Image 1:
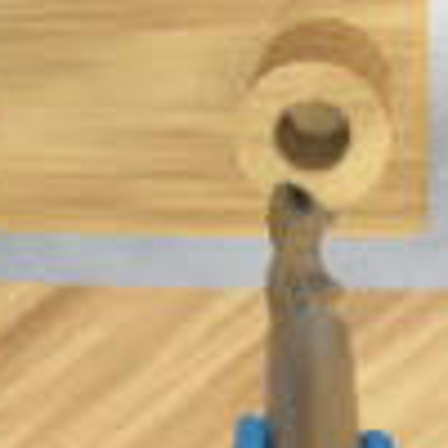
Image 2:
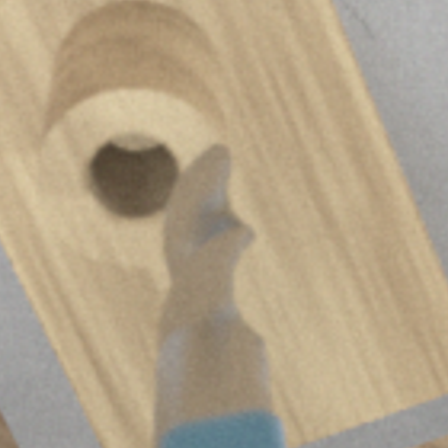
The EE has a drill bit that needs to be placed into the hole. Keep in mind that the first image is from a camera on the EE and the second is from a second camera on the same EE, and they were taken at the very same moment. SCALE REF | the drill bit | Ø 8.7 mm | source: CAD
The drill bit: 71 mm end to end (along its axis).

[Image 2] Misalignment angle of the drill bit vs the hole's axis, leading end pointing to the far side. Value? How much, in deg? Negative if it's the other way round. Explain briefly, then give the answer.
Leading end at (208, 182)
30 mm back along its center line: (211, 315)
If it were straight, that would be at (219, 342)
The difference has a component of 27.0 px to the near side
At about 10.61 px/mm, that's 27.0 / 10.61 = 2.5 mm
Its rear end leans asin(2.5 / 30) = 5° that way, so its leading end points to the far side
So: 5

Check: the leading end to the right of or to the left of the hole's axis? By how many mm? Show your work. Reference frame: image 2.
Leading end at (208, 182), hole at (133, 179)
Gap along the axis ≈ 4.3 mm
Pushed straight in, it lands at (207, 163)
Its miss has a component of 73.4 px right
Scale that way ≈ 9.6 px/mm
Offset = 73.4 / 9.6 = 7.6 mm
So: Right, 7.6 mm
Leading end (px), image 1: (301, 204)
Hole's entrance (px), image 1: (311, 137)
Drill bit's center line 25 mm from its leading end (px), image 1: (304, 284)
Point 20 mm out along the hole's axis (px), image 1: (300, 189)
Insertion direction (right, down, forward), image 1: [0.13, -0.19, 0.97]
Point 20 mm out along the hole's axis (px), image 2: (131, 276)
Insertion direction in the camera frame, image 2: [0.02, -0.28, 0.96]
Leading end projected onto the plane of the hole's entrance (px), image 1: (303, 193)
